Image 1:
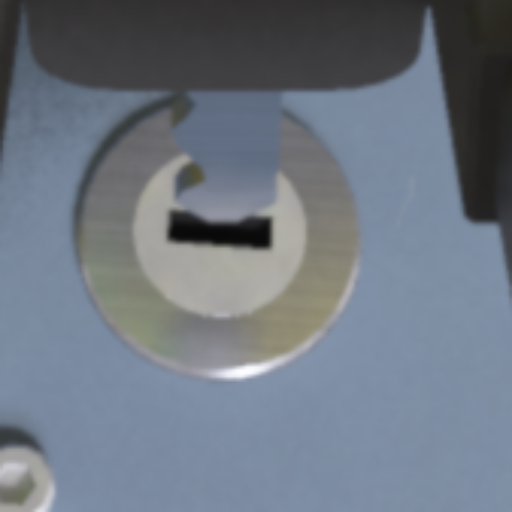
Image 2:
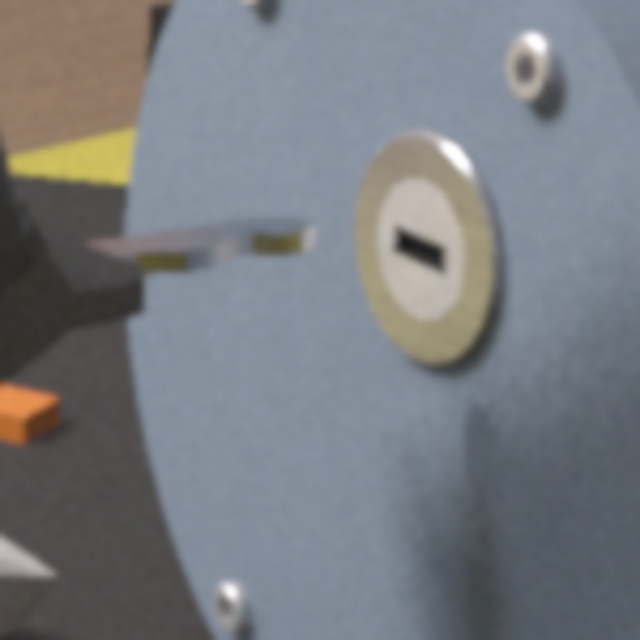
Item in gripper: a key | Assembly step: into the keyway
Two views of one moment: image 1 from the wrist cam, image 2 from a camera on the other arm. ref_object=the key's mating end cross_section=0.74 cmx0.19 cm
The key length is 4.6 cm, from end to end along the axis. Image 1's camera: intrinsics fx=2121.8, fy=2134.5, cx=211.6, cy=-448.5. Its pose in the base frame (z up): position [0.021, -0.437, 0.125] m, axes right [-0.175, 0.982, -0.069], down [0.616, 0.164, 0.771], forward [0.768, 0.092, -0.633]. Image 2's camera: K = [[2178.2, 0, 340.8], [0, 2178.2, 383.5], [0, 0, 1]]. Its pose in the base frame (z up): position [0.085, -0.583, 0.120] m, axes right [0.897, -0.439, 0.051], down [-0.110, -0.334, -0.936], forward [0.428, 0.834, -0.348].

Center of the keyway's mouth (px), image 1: (220, 229)
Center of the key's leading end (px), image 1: (223, 207)
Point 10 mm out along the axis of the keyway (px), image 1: (224, 177)
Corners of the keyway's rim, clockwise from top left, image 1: (168, 208), (273, 216), (271, 251), (166, 242)
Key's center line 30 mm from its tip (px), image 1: (225, 10)
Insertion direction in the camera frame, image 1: [-0.03, 0.63, 0.77]
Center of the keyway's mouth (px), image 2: (420, 249)
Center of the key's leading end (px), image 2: (308, 231)
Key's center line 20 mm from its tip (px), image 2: (115, 261)
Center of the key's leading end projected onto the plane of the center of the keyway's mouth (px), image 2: (421, 214)
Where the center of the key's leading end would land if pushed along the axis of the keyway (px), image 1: (218, 272)

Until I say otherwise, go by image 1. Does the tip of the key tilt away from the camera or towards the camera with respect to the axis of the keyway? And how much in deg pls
0°

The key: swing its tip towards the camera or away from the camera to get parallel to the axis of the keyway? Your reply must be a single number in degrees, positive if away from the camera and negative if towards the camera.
0

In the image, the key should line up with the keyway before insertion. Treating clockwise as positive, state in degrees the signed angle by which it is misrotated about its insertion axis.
-4°

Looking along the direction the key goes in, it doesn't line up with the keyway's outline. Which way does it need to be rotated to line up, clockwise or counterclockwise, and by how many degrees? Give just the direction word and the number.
clockwise 4

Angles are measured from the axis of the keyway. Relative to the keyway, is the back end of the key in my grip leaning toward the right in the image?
No

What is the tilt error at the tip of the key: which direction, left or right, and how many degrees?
Right, 2°

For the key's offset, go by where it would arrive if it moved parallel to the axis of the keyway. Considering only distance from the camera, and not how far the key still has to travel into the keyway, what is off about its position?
It is too close to the camera
